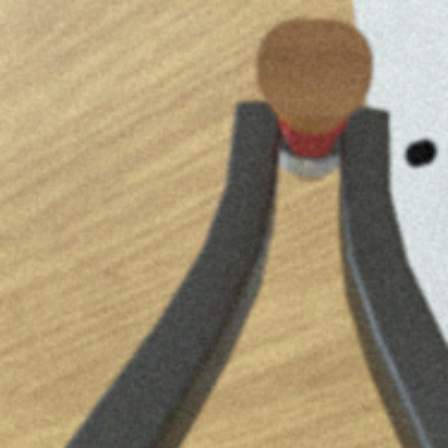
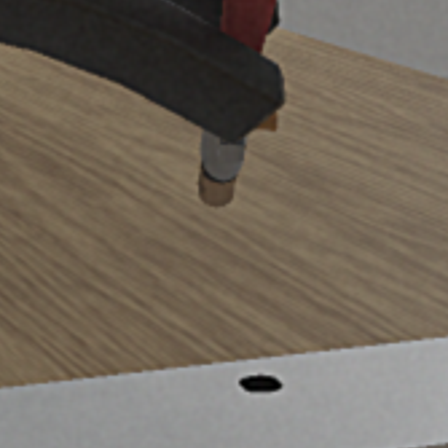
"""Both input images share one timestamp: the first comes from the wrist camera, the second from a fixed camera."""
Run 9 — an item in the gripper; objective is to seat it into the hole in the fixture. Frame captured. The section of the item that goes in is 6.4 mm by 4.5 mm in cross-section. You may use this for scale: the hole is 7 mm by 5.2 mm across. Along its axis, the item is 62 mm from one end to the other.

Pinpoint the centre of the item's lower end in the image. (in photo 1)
(309, 169)
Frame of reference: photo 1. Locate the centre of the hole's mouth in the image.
(420, 153)
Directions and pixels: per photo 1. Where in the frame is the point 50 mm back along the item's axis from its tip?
(313, 93)
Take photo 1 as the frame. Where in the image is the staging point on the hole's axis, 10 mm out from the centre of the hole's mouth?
(393, 146)
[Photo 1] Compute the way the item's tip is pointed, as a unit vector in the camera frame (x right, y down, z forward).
[0.06, 0.23, 0.97]
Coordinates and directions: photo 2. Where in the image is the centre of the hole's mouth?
(260, 384)
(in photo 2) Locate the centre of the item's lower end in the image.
(215, 189)
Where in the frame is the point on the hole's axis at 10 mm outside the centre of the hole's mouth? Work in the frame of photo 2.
(260, 309)
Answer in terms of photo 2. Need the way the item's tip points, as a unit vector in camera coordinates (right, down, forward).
[-0.23, 0.71, 0.67]
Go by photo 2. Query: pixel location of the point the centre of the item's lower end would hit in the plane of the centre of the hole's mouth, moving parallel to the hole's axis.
(217, 364)
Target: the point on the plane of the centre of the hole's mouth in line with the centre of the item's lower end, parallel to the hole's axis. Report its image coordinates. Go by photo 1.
(380, 182)
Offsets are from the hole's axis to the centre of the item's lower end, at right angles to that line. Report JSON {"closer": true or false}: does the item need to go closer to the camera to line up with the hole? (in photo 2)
{"closer": true}
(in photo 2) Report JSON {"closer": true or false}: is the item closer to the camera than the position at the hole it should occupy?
{"closer": false}
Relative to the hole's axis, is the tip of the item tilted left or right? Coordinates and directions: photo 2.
Left
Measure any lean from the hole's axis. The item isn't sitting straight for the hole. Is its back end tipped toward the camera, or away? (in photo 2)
Toward
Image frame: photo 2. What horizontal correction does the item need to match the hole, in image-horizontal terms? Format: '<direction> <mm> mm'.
right 5.6 mm
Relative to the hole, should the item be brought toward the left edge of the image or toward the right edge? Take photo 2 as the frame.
It should be brought toward the right edge.
